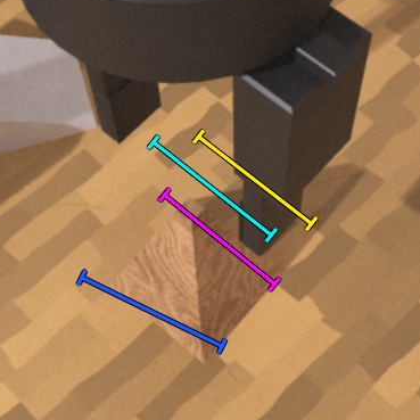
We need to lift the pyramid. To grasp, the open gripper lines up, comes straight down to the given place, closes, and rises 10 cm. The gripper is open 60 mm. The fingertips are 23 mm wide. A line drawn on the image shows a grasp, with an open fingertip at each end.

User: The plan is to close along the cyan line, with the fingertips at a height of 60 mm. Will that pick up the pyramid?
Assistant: Yes.
